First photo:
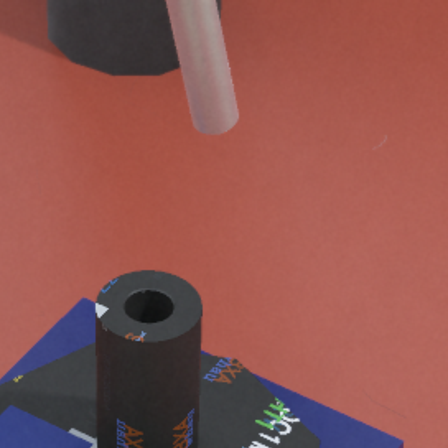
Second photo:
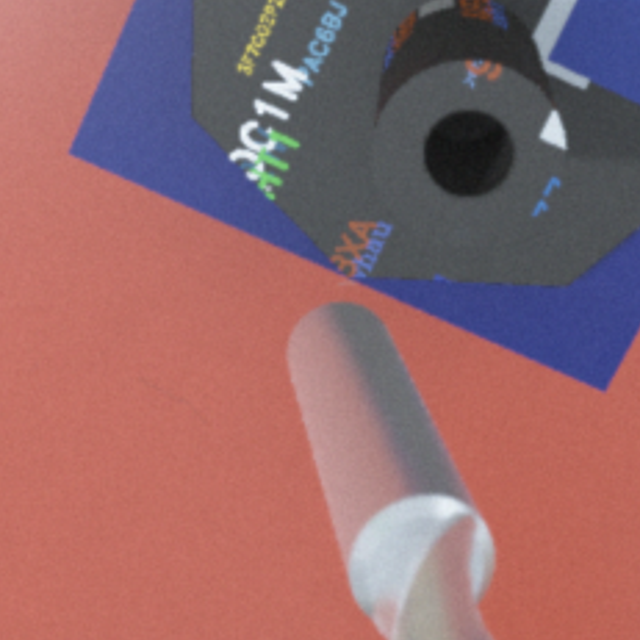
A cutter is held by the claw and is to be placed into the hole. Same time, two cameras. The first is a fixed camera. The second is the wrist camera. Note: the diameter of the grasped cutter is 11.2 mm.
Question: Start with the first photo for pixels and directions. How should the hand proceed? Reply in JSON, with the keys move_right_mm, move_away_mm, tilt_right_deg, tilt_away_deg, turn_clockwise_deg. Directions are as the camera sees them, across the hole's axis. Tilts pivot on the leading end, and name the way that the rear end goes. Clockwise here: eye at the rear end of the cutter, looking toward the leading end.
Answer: {"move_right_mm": -15.6, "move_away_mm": -3.7, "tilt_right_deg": 11, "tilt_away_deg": 4, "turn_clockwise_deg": 0}
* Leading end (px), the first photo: (216, 121)
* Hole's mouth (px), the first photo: (148, 305)
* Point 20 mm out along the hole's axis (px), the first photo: (149, 245)
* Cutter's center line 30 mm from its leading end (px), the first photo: (195, 24)
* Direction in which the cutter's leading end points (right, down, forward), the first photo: [0.16, 0.61, 0.78]
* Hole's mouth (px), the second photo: (468, 155)
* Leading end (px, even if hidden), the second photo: (338, 348)
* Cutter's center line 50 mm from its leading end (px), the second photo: (417, 551)
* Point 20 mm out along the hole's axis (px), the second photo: (472, 198)
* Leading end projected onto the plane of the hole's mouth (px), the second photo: (360, 191)
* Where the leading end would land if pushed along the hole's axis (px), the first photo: (210, 297)
